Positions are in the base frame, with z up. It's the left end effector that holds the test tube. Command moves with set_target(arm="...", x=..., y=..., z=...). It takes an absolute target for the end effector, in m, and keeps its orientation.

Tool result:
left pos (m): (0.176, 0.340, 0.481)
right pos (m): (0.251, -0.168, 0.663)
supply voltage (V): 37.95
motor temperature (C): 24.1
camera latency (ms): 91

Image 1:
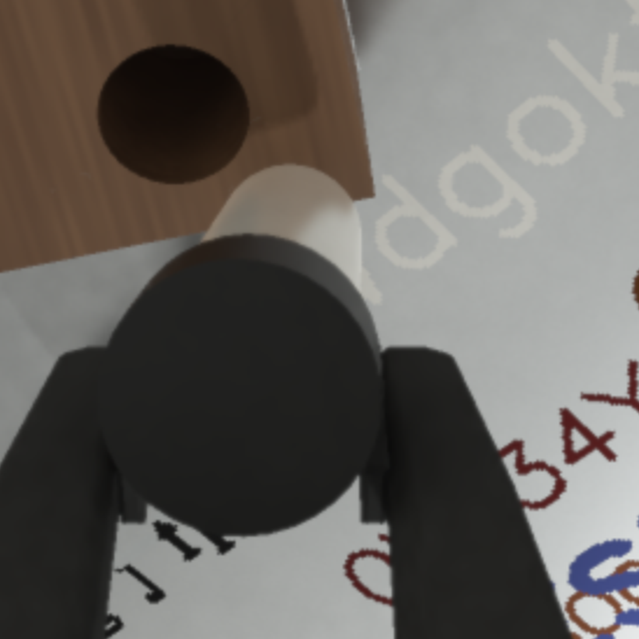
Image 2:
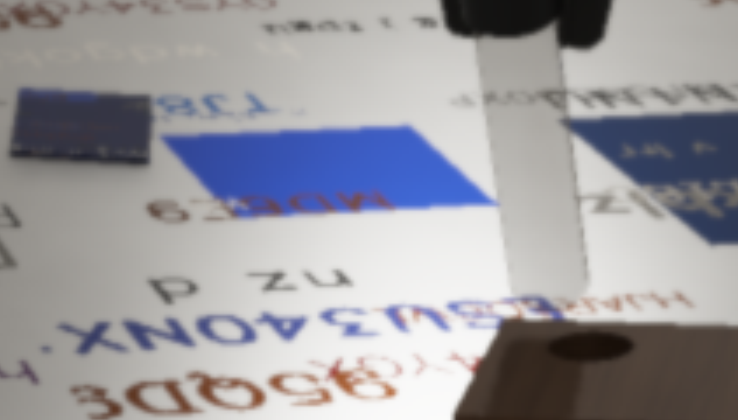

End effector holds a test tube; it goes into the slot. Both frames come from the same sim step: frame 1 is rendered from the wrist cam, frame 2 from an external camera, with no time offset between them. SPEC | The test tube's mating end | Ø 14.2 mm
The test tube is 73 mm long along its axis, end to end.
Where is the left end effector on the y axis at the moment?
0.340
